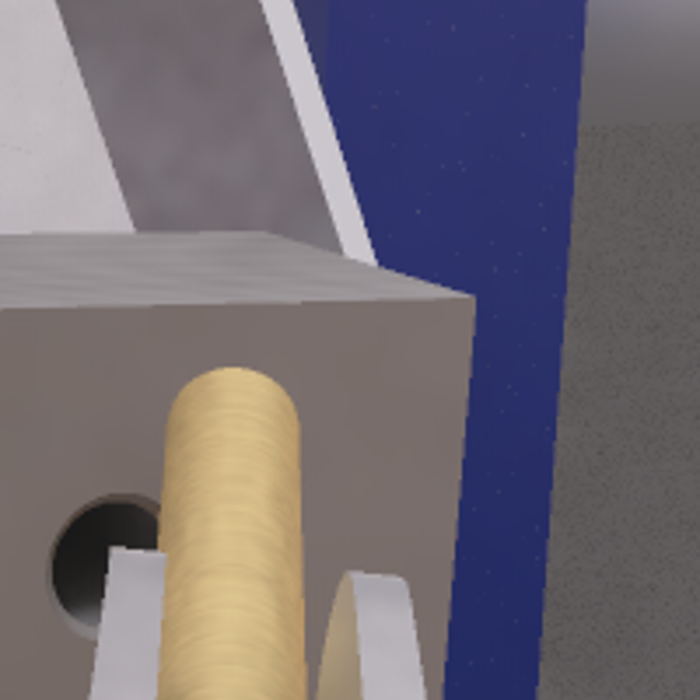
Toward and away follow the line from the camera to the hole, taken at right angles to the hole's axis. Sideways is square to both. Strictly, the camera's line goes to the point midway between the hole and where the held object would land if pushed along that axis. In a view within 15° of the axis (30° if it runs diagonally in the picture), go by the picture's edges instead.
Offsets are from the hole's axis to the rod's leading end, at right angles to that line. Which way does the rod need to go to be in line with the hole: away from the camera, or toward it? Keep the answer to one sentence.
It needs to go away from the camera.

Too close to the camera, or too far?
Too close.

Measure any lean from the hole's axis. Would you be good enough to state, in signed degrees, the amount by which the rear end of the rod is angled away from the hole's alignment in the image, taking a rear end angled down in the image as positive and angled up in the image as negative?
+23°

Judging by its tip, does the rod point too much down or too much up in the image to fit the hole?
up

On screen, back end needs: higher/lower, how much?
Higher, 23°

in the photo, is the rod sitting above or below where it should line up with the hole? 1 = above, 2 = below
1

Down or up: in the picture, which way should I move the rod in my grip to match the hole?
down

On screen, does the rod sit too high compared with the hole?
Yes

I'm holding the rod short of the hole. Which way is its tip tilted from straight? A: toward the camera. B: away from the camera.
B
